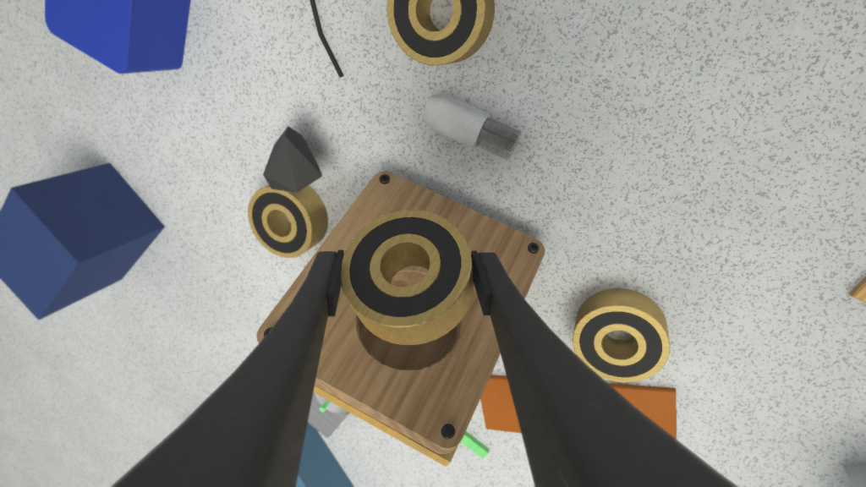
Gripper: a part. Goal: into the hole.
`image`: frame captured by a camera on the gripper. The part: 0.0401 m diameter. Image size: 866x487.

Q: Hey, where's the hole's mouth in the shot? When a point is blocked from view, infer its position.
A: (409, 317)

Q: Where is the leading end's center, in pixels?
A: (412, 286)

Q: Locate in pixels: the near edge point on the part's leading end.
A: (407, 345)

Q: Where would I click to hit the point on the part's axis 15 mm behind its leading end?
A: (405, 264)

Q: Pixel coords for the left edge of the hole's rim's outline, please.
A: (357, 313)

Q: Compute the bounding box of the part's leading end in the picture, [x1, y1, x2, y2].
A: [353, 234, 473, 345]

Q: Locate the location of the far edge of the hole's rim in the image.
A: (413, 271)

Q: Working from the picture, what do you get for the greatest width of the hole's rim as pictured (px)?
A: 104 px

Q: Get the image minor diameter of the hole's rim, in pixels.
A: 97 px

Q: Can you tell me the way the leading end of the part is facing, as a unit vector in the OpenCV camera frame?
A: [0.11, 0.51, 0.85]

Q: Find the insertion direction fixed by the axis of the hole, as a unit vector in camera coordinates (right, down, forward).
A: [-0.08, 0.51, 0.86]

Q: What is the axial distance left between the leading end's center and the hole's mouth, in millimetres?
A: 33.6 mm

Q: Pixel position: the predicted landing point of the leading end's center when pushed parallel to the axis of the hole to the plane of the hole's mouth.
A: (409, 323)

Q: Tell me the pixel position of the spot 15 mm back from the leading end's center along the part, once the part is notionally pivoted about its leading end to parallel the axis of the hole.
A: (414, 265)

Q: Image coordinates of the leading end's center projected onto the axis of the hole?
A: (412, 279)

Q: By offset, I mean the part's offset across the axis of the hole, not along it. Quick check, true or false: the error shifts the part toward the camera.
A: True

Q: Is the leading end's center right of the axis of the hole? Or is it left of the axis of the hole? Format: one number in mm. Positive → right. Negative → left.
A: 0.3

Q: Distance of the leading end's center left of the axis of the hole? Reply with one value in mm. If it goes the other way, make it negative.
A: -0.3

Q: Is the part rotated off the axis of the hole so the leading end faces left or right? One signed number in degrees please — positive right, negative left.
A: 11.0
